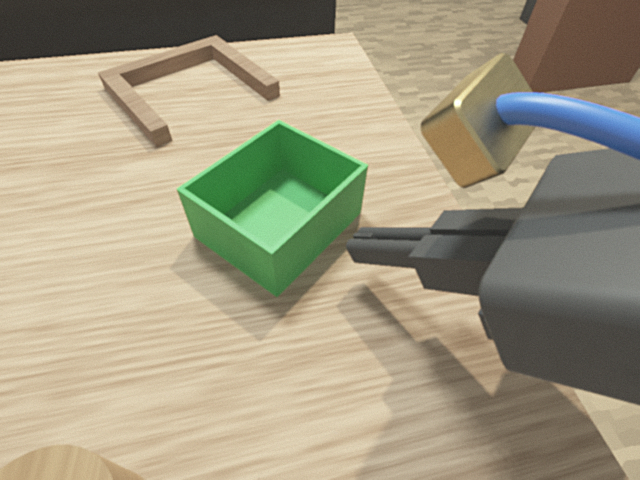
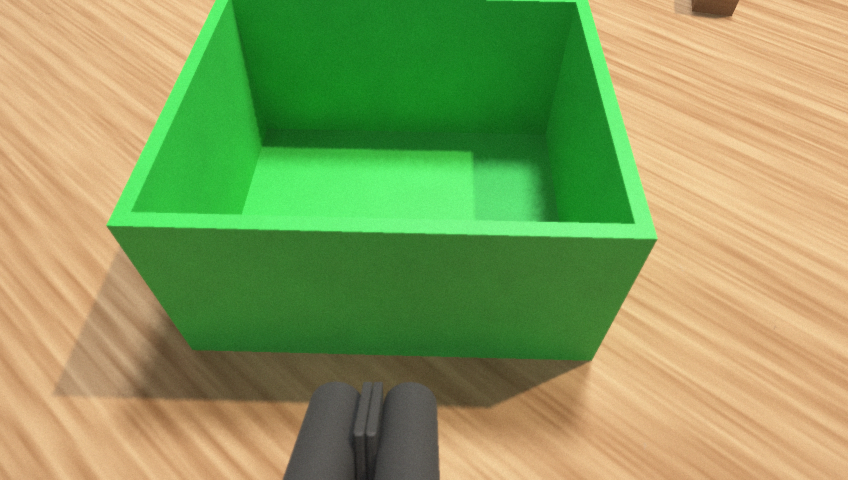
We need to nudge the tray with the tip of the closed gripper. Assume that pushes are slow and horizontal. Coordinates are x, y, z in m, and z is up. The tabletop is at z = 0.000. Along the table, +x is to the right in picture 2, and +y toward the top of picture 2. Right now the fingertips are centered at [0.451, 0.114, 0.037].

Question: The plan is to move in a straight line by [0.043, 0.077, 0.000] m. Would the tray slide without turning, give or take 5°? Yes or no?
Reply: No

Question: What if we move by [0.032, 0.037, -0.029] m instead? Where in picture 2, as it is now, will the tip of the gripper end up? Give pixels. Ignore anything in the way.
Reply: [495, 335]
